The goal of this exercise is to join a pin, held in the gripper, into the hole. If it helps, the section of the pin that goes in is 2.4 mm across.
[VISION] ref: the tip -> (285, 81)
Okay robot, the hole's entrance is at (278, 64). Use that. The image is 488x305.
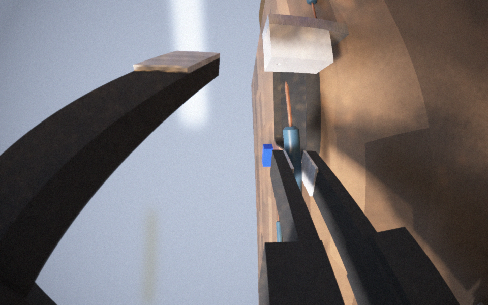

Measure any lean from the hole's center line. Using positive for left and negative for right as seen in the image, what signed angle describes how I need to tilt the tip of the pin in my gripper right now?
-3.9°

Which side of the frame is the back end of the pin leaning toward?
Right

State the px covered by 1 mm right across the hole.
1.5

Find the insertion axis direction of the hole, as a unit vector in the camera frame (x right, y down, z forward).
[-0.03, -0.99, -0.11]

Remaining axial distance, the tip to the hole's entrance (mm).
13 mm

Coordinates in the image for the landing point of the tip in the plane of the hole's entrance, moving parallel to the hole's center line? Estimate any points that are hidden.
(284, 62)
